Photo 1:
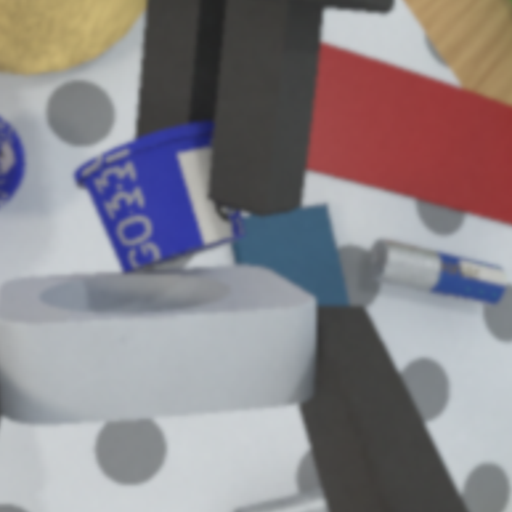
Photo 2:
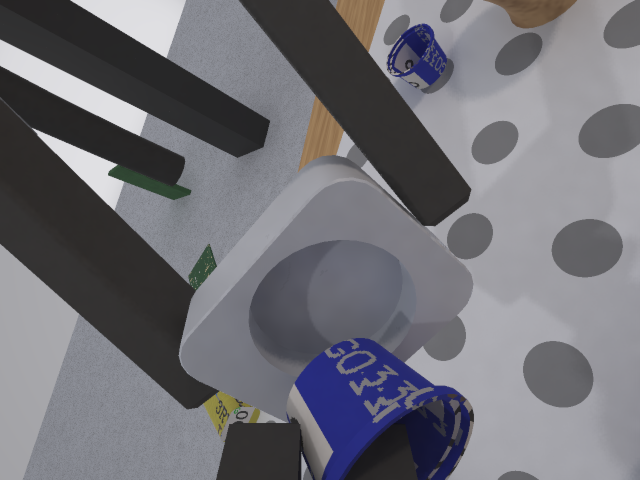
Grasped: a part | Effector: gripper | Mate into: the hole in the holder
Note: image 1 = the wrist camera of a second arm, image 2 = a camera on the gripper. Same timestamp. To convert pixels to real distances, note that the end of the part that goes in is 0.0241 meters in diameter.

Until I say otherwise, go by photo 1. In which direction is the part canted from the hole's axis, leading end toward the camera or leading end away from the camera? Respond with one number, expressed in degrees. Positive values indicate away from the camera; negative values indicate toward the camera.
-13
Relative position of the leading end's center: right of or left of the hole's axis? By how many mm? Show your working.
Leading end at (184, 254), hole at (135, 291)
Gap along the axis ≈ 4.4 mm
Pushed straight in, it lands at (185, 277)
Its miss has a component of 50.7 px right
Scale that way ≈ 5.52 px/mm
Offset = 50.7 / 5.52 = 9.2 mm
So: right, 9.2 mm
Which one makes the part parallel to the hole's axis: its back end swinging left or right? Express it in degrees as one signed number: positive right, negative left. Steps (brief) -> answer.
Leading end at (184, 254)
10 mm back along its center line: (168, 204)
If it were straight, that would be at (183, 201)
The difference has a component of 14.7 px left
At about 5.35 px/mm, that's 14.7 / 5.35 = 2.7 mm
Its back end leans asin(2.7 / 10) = 16° that way, so its leading end points right
So: 16
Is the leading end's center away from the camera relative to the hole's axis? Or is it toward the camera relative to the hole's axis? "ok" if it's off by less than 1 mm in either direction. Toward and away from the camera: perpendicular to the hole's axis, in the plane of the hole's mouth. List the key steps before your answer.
Photo 1: leading end at (184, 254), hole at (135, 291)
Photo 2: leading end at (339, 388), hole at (335, 316)
Let g be the gap along the axis, d the offset away from photo 1's camera, and s the offset to the right in photo 1
s ≈ 9.2 mm
In photo 1 it looks 6.5 mm out along the axis: 0.98 g + 0.2 d - 0.01 s = 6.5
In photo 2 it looks 14.0 mm out along the axis: 0.63 g + 0.71 d + 0.32 s = 14.0
Solving: g = 4.3 mm, d = 11.7 mm
So: away
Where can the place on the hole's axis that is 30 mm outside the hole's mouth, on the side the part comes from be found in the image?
(129, 117)
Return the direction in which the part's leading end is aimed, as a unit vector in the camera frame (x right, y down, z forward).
[0.30, 0.95, -0.06]
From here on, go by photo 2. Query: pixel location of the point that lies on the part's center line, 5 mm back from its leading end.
(353, 405)
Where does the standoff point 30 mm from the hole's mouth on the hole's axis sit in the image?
(379, 456)
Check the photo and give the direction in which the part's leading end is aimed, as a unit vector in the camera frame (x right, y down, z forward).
[-0.49, -0.38, 0.78]
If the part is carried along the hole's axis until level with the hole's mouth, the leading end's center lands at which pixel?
(335, 372)
